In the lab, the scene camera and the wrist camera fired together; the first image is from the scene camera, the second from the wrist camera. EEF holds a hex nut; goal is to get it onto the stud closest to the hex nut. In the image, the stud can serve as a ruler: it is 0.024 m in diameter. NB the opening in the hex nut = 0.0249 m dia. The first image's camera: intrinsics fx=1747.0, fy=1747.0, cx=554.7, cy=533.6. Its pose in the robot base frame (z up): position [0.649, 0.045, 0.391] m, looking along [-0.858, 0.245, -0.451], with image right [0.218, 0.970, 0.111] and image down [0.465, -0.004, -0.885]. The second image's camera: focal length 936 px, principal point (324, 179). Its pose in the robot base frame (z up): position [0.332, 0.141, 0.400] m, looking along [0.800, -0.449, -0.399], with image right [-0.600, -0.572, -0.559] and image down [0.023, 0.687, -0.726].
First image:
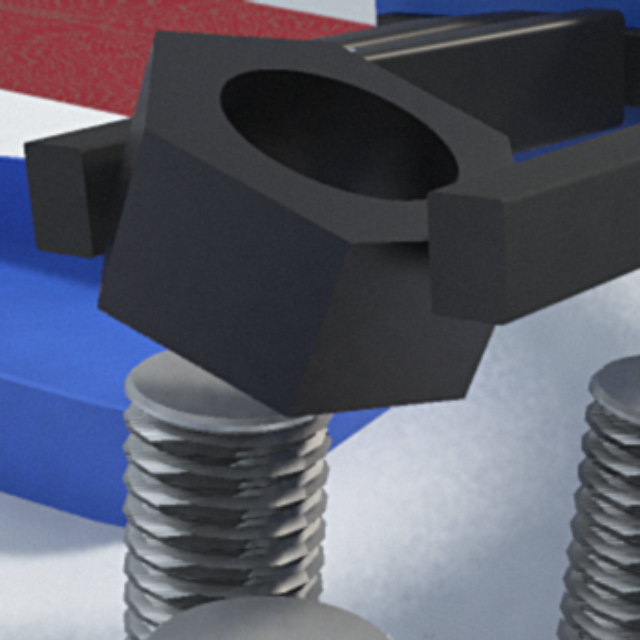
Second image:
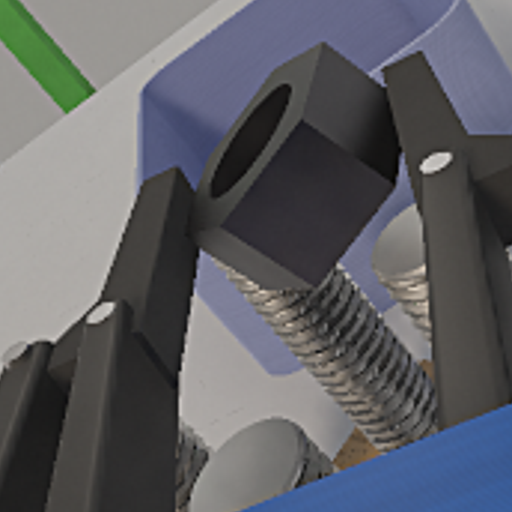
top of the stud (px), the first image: (230, 379)
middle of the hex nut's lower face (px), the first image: (285, 300)
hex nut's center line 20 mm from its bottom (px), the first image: (340, 136)
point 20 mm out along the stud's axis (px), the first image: (234, 209)
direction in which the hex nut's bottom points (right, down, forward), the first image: [-0.36, 0.75, 0.55]
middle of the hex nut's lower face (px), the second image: (336, 200)
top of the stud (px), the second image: (420, 232)
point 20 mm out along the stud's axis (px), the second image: (362, 153)
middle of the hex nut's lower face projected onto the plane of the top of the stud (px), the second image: (374, 249)
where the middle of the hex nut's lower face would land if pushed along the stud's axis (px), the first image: (280, 413)
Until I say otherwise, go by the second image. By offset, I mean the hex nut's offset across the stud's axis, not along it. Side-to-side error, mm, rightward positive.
-9.0 mm
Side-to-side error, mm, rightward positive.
-9.0 mm
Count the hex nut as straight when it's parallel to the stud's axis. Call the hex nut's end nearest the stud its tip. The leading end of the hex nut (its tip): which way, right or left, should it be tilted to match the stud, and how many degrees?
Left, 17°
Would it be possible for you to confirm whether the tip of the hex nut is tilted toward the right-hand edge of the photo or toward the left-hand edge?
It is tilted toward the right-hand edge.
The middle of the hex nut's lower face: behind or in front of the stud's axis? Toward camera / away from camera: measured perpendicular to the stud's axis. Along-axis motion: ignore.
behind
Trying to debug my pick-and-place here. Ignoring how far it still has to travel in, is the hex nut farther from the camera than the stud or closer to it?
Farther
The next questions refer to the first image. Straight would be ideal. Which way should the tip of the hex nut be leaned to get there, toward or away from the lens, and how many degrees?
Toward the lens, 11°
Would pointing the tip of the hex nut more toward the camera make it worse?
No
